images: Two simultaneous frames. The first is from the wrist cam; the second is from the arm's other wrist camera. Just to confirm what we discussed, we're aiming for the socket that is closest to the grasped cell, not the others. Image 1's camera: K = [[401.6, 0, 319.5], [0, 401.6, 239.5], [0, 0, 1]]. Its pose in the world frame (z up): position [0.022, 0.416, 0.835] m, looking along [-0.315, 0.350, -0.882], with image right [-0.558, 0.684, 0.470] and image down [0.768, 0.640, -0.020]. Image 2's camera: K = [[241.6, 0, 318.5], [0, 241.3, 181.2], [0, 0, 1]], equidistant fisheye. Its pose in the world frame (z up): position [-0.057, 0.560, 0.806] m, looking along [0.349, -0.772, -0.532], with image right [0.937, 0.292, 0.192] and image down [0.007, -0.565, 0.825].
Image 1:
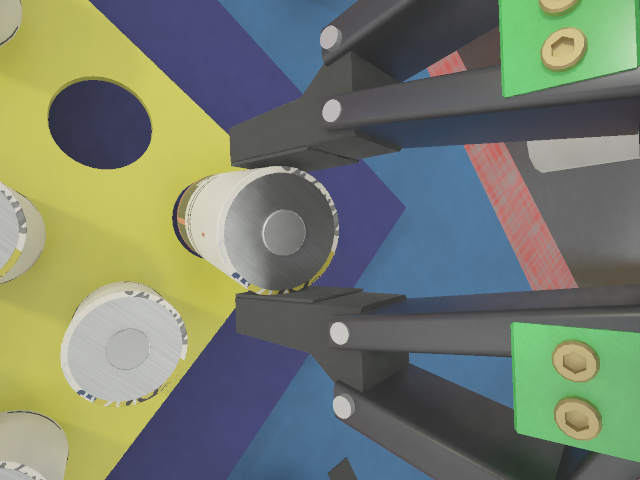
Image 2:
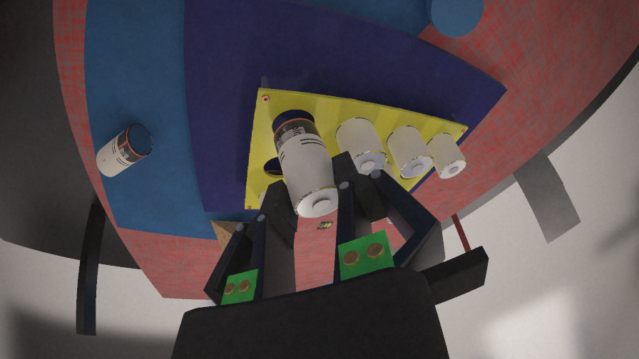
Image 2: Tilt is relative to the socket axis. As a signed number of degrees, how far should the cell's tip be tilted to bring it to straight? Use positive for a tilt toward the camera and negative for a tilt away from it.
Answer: +2°
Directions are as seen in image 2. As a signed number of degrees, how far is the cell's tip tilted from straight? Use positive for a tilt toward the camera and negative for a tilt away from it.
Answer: -2°
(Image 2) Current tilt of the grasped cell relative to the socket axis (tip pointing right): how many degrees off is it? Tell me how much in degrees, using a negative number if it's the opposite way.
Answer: -7
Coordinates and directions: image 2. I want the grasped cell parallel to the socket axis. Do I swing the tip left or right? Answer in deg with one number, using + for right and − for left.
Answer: 7
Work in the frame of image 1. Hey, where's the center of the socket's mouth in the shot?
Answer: [215, 219]
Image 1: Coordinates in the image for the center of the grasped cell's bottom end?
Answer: [221, 217]
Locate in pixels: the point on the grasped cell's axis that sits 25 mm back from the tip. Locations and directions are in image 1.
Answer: [240, 222]
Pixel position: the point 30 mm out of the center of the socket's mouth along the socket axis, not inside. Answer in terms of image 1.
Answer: [236, 213]
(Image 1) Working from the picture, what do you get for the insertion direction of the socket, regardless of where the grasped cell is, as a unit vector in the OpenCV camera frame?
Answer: [-0.47, 0.02, 0.88]
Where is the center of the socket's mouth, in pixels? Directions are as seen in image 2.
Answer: [293, 126]
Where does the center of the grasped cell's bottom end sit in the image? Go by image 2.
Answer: [295, 135]
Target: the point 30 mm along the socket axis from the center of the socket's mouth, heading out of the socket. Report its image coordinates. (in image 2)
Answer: [299, 155]
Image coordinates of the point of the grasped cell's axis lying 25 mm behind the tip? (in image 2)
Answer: [304, 159]
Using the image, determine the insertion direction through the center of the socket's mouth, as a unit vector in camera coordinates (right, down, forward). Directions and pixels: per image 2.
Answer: [-0.19, -0.82, 0.53]
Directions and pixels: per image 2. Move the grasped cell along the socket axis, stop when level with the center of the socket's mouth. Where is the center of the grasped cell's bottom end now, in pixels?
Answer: [293, 126]
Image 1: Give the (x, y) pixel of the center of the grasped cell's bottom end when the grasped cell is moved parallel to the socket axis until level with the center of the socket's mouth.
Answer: [215, 219]
